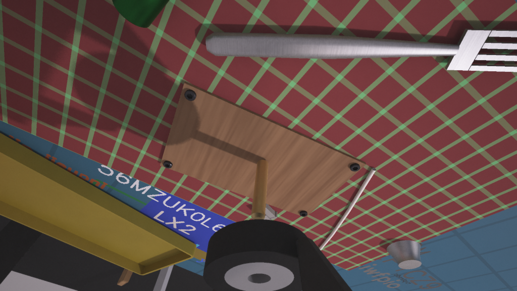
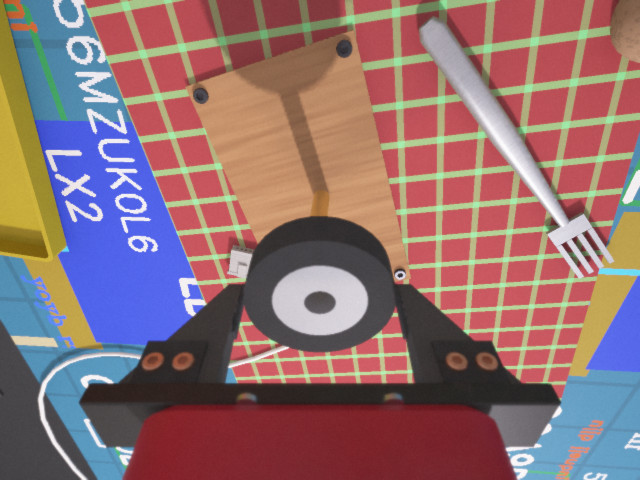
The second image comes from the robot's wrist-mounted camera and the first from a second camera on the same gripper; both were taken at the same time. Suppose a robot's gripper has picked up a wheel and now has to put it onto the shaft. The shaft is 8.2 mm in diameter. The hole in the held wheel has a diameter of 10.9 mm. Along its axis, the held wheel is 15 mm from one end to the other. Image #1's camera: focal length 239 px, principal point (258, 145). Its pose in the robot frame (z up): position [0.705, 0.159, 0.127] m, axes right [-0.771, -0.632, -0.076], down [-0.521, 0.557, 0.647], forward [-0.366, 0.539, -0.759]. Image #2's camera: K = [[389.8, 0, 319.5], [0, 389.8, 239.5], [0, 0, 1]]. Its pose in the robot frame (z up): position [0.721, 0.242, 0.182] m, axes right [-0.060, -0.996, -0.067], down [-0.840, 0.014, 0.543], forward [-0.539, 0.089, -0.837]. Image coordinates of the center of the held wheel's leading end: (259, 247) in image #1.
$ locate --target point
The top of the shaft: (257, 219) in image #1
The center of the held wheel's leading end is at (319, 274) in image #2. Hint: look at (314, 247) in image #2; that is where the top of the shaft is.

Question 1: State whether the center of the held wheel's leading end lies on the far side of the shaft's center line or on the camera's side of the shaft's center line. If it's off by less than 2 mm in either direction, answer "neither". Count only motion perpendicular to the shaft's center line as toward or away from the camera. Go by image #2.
neither
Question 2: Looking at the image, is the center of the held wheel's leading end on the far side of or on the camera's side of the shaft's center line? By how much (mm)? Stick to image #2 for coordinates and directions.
0.7 mm to the camera's side
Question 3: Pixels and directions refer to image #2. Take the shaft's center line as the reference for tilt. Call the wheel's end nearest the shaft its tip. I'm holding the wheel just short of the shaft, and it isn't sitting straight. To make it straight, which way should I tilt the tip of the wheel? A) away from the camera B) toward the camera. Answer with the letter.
A
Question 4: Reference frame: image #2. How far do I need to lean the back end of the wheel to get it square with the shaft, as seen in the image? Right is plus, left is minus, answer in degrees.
-4°
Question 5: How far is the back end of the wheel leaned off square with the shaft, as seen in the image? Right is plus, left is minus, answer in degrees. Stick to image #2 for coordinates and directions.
4°
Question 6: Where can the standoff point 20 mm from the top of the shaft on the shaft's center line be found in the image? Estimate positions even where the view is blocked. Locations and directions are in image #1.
(254, 253)
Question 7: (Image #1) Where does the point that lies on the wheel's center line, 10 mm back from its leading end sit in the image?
(259, 267)
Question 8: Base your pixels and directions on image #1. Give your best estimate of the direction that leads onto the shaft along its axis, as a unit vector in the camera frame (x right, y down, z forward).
[0.08, -0.65, 0.76]
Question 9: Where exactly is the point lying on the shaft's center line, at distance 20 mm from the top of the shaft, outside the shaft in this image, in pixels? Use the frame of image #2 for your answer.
(310, 277)
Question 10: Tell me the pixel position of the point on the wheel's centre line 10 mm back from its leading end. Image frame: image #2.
(319, 292)
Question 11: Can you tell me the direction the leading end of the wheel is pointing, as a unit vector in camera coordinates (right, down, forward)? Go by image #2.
[0.00, -0.58, 0.82]
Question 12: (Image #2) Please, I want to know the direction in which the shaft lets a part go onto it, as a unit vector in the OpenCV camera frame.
[0.07, -0.54, 0.84]
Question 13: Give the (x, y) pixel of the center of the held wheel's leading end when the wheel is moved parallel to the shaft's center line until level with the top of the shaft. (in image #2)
(322, 246)
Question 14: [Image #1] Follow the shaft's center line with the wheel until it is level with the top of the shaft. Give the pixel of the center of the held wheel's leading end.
(261, 216)
